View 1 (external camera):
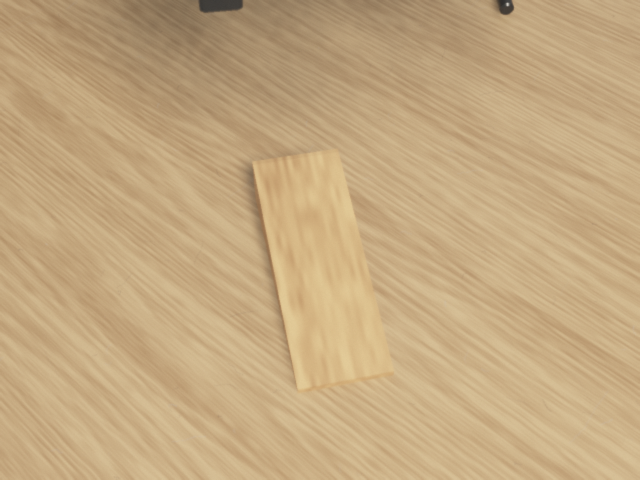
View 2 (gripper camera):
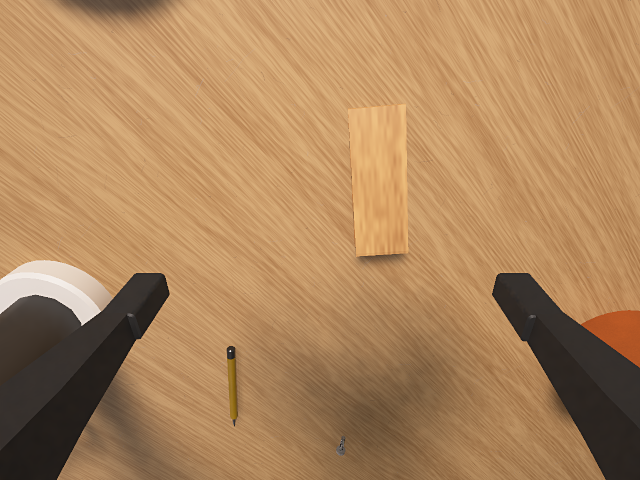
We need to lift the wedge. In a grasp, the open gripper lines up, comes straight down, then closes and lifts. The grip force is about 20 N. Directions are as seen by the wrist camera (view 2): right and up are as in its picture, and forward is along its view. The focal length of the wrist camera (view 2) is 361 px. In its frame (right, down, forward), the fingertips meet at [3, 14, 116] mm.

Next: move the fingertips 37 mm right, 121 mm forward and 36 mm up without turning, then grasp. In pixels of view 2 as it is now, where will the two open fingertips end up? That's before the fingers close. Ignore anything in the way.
[300, 207] and [461, 206]

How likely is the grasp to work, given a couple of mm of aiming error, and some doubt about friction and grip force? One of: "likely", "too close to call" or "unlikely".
likely

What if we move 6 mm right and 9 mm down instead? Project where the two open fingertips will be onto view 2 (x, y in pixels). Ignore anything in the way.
[187, 312] and [513, 313]

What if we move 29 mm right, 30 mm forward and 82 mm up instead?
[270, 75] and [530, 70]

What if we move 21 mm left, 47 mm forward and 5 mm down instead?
[166, 283] and [397, 283]

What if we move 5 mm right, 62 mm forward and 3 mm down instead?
[229, 275] and [442, 275]
